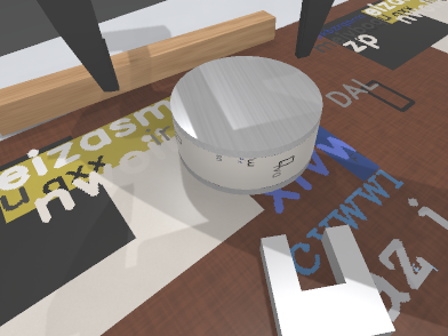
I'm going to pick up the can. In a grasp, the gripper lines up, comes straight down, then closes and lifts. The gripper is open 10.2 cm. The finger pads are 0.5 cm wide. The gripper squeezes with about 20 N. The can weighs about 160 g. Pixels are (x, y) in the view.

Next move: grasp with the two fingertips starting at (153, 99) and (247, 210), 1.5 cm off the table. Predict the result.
It slips out as the fingers close.
